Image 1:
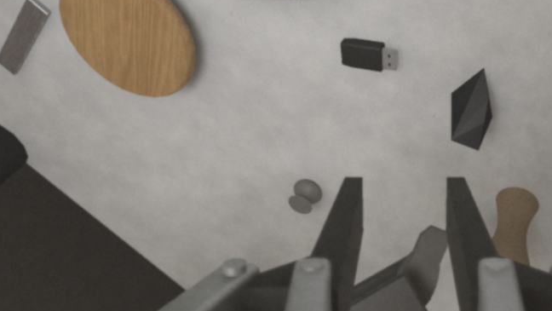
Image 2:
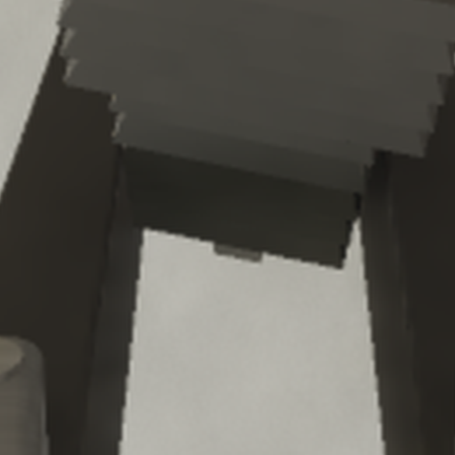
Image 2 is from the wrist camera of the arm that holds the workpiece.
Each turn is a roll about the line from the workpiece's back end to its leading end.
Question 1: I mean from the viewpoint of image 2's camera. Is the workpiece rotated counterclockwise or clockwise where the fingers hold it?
Clockwise
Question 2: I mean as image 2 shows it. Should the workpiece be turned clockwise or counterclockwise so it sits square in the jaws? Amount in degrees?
Counterclockwise, 11°
